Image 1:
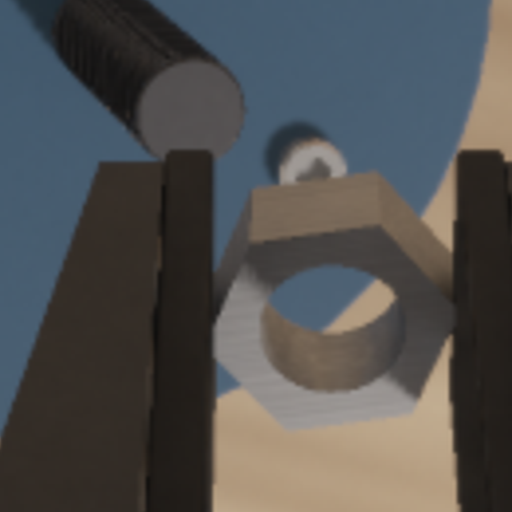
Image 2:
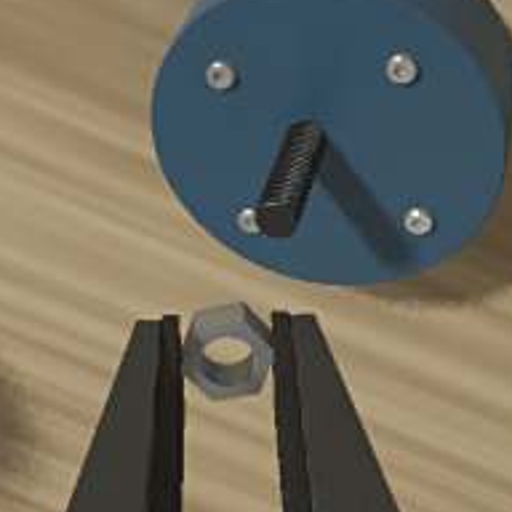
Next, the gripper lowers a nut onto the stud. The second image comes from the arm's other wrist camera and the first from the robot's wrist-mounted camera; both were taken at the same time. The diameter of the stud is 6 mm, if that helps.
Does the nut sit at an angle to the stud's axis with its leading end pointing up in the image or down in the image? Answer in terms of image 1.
up

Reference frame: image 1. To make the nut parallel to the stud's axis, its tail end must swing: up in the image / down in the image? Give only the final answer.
up

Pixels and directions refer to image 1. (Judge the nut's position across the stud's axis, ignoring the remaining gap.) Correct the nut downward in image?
No

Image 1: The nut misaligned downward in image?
Yes

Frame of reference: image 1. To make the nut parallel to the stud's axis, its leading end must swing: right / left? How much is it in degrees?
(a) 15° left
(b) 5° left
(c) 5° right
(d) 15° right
a

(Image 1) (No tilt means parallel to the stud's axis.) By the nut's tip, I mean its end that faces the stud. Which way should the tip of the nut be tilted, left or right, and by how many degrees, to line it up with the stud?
Left, 15 degrees
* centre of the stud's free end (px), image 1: (191, 113)
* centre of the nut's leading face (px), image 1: (330, 270)
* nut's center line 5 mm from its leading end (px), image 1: (332, 328)
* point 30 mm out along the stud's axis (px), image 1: (367, 279)
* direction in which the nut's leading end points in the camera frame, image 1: [0.00, -0.50, 0.87]
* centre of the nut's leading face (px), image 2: (227, 340)
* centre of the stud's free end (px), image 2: (275, 221)
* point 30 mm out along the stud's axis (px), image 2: (215, 380)
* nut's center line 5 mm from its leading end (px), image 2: (227, 361)
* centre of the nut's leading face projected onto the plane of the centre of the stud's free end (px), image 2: (275, 214)
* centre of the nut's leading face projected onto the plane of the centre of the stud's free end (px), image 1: (191, 136)

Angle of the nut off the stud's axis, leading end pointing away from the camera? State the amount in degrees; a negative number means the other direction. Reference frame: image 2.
18

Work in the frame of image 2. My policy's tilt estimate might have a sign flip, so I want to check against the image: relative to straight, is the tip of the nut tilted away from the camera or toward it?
The tip is tilted away from the camera.
